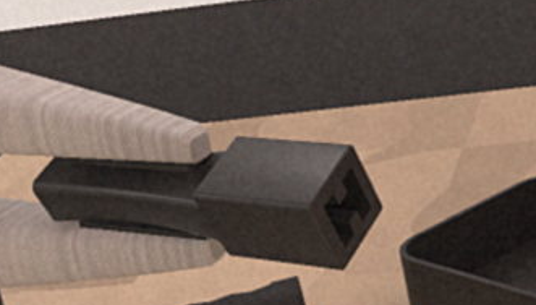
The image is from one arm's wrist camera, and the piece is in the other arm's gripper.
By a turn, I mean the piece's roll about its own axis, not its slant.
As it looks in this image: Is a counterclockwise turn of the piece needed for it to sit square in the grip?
No
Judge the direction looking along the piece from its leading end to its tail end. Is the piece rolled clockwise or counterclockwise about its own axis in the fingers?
Counterclockwise
